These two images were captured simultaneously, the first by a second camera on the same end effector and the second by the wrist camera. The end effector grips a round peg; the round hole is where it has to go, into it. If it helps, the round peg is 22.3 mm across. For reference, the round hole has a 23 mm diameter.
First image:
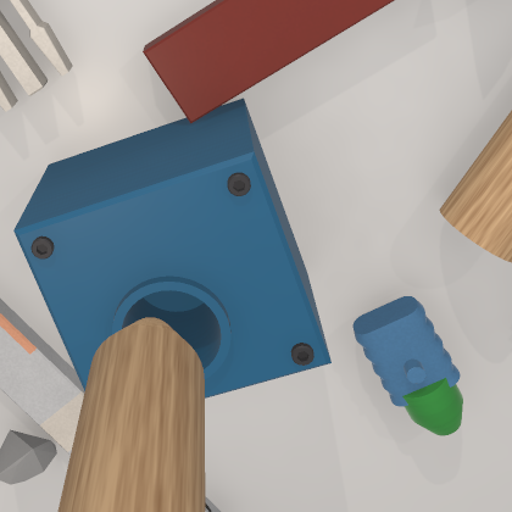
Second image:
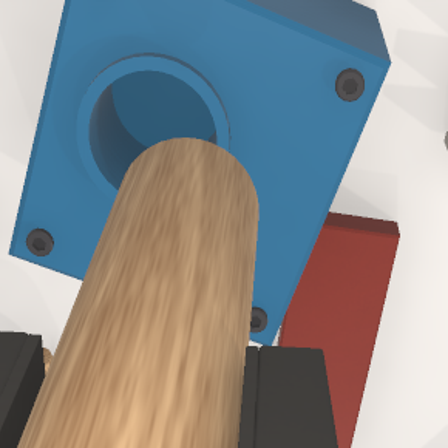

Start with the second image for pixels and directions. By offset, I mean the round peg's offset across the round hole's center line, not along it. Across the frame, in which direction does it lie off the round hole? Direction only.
right
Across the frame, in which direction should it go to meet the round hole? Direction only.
left
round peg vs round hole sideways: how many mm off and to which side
8.9 mm, right
